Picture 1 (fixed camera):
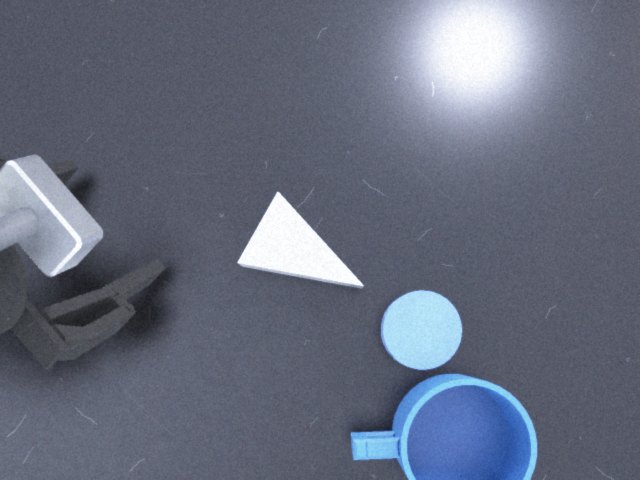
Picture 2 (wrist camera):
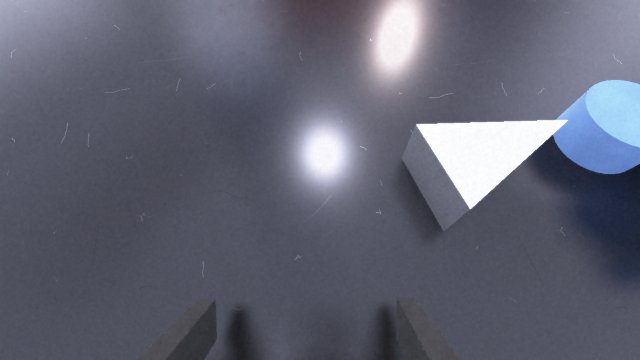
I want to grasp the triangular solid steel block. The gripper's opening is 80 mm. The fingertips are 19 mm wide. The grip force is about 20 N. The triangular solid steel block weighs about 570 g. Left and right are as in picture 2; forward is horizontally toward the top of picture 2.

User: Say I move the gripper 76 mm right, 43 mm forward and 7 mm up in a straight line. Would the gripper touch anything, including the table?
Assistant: No
